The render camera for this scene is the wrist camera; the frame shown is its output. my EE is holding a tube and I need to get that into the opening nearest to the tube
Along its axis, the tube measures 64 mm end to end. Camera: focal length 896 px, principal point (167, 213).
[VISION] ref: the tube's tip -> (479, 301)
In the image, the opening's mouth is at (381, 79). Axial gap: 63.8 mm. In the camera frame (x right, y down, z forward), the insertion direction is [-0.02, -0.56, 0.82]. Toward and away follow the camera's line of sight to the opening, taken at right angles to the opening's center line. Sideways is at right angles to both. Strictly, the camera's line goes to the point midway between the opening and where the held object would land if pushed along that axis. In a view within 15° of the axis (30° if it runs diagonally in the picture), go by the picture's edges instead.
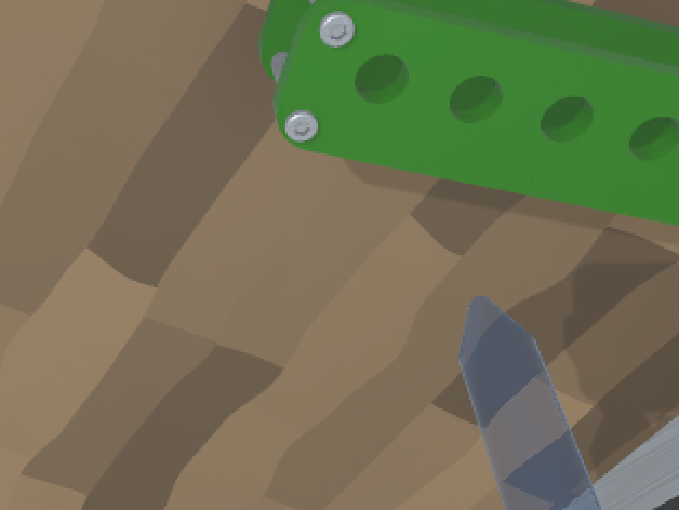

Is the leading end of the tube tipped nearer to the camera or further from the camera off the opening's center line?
Nearer
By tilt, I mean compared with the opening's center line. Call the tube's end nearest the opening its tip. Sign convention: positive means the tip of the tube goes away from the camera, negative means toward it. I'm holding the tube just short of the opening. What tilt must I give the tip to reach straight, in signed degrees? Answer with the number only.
7.9
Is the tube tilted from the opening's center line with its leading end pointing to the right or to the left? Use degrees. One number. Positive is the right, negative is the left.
4.9
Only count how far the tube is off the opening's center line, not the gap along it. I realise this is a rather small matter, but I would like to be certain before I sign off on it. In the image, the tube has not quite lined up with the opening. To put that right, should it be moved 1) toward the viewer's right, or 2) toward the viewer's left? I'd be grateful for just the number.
1
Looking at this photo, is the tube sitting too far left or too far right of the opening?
It's sitting too far left.
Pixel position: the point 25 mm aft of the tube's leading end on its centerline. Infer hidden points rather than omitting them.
(538, 470)
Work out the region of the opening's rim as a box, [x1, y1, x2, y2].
[354, 54, 408, 103]
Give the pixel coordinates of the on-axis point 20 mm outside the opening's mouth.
(407, 130)
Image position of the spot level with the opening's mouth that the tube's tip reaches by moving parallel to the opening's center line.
(376, 86)
